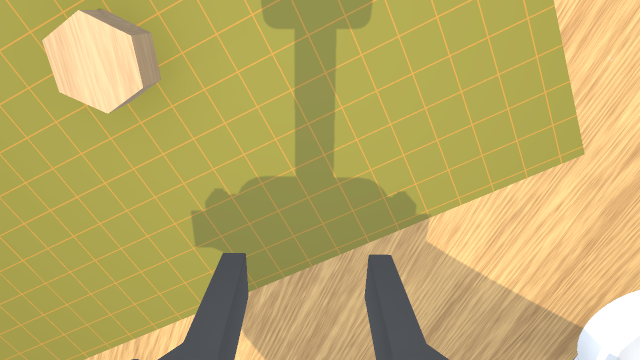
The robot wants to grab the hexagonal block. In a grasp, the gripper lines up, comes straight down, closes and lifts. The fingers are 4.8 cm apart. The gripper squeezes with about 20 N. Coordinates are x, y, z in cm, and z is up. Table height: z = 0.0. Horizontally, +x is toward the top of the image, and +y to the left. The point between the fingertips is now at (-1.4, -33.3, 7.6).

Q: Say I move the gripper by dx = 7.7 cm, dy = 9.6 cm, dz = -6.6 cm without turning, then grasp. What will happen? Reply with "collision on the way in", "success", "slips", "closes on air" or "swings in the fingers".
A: success

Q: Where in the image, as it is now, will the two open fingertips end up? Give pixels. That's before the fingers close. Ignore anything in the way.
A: (52, 57) and (155, 59)

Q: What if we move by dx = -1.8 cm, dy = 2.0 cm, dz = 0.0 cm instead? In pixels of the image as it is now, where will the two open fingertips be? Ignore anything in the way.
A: (202, 310) and (316, 310)

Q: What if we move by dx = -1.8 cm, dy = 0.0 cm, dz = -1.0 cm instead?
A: (253, 294) and (361, 295)

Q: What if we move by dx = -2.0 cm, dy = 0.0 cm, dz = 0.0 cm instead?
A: (251, 313) and (364, 314)

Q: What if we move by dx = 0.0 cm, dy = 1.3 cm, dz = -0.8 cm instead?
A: (220, 264) and (334, 265)
